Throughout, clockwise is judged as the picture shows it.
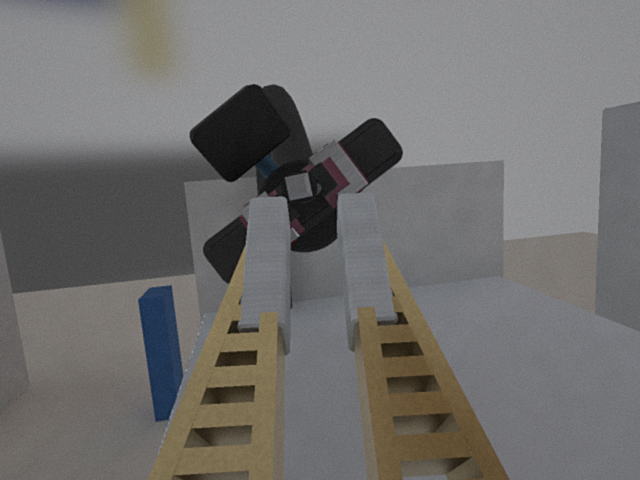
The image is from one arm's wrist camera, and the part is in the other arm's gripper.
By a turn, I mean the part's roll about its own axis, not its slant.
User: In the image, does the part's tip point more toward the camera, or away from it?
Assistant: toward

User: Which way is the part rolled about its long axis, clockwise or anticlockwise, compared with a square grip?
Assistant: clockwise
